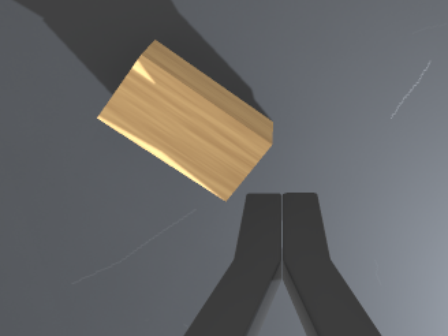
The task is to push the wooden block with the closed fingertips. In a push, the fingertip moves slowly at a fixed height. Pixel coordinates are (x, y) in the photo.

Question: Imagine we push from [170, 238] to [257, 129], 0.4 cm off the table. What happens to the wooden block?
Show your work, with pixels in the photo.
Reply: In the photo, it goes mostly up.
The center of mass is at [190, 120]. Projected to the push's height, it's at [192, 115].
The push's line passes right of the center of mass.
Pushing up, right of the center of mass, turns it counterclockwise.
Answer: It slides, and turns counterclockwise by about 50° (seen from above).
